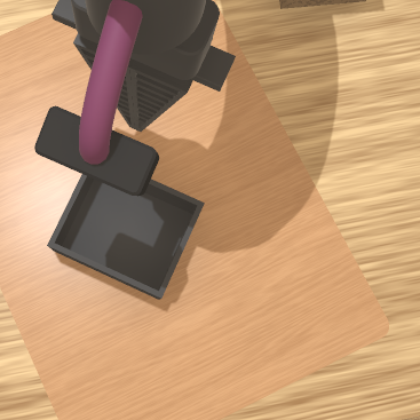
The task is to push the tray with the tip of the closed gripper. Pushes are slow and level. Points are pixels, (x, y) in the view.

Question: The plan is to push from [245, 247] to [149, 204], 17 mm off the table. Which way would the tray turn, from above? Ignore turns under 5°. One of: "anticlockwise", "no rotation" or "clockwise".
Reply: anticlockwise
